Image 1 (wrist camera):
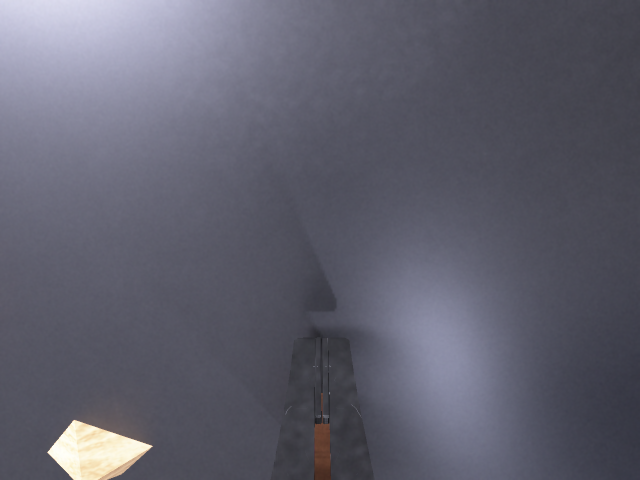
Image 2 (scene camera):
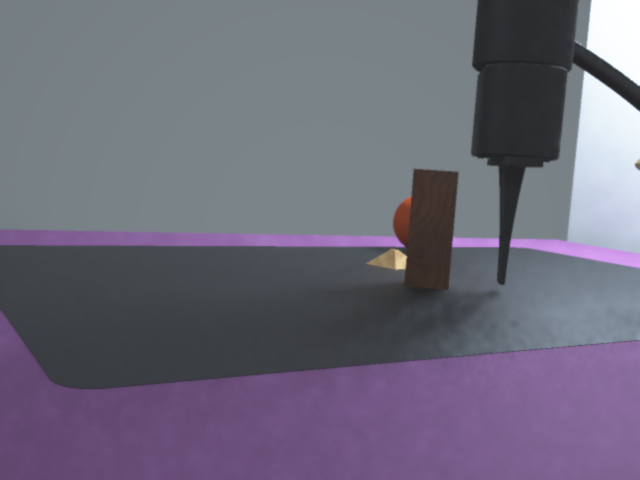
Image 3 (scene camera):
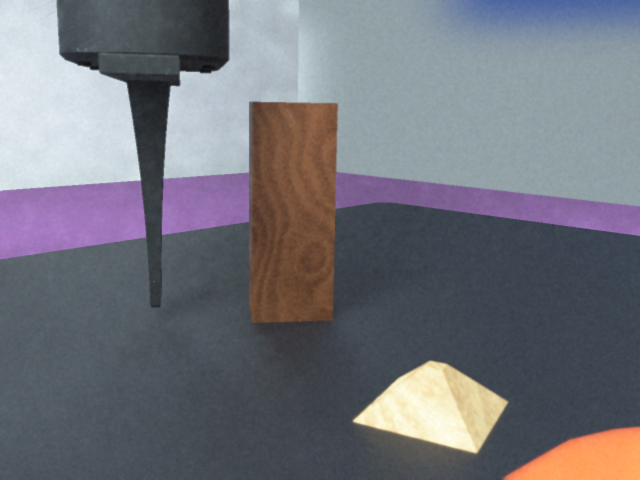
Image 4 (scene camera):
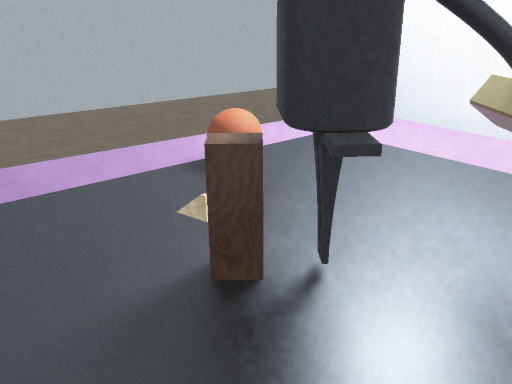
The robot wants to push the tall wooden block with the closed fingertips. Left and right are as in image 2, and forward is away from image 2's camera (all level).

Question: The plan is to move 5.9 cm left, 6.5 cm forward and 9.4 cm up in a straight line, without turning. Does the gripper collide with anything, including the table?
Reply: No
